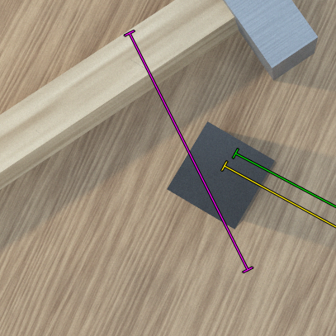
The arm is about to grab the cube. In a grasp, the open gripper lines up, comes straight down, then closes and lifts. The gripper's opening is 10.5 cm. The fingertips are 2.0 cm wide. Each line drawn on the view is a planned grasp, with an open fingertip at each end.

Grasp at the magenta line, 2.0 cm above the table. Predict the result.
It's held firmly, and lifts cleanly.
